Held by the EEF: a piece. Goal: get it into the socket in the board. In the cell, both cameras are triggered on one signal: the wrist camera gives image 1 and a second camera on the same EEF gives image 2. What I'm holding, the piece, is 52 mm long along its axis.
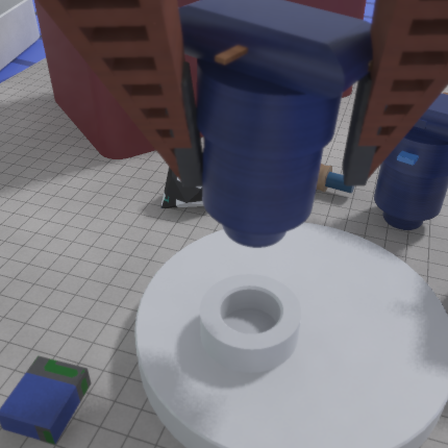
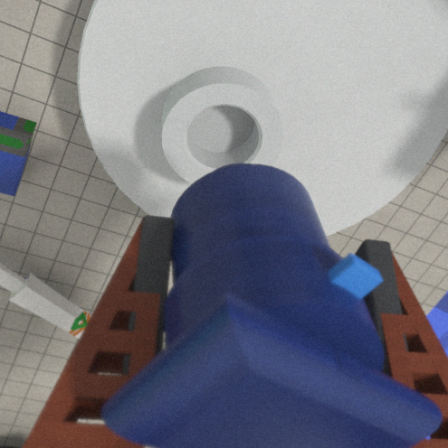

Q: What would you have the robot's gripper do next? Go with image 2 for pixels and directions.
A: Swing the piece's back end 2 deg toward the viewer, pivoting on its tip. Shift the piece 0.8 mm to the left and 2.2 mm away from the viewer. Then slide it straight in.
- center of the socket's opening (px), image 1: [250, 308]
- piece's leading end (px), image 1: [254, 227]
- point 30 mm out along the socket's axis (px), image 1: [254, 223]
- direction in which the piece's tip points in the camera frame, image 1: [-0.06, 0.78, 0.63]
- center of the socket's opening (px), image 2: [223, 139]
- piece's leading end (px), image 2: [236, 196]
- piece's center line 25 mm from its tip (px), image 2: [257, 288]
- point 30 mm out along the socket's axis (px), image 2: [235, 215]
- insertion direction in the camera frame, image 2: [-0.14, -0.56, 0.82]
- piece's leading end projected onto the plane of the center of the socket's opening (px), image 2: [225, 130]
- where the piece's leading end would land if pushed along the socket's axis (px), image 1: [250, 302]
